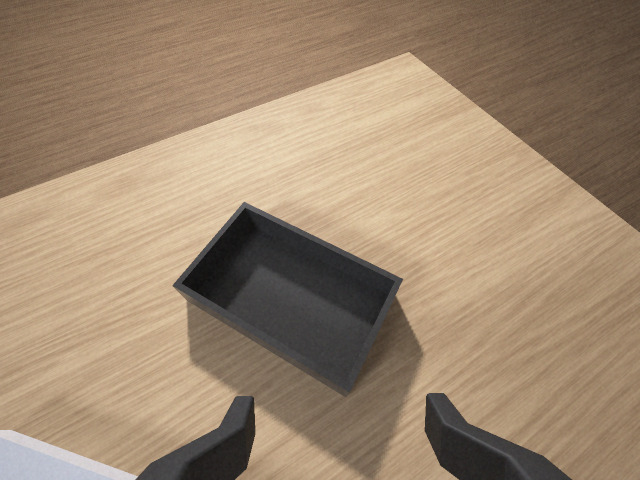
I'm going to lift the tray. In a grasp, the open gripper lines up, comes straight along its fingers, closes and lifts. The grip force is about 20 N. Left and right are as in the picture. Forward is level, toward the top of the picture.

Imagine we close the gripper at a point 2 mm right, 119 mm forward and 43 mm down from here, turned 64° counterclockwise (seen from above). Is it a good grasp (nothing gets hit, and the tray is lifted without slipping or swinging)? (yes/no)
yes
